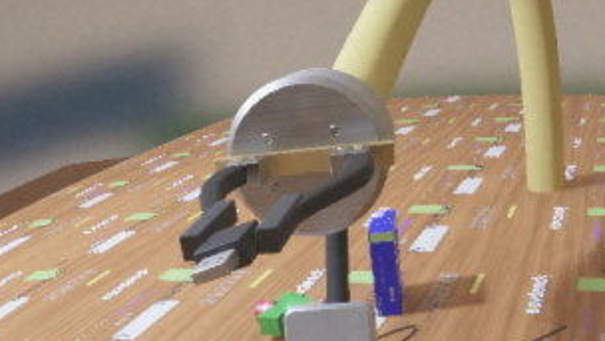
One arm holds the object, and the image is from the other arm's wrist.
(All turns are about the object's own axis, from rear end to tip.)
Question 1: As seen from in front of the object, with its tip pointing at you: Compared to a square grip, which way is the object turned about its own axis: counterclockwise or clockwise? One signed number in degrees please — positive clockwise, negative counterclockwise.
-13

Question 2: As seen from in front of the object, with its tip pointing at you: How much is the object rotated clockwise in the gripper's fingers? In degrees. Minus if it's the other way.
-13
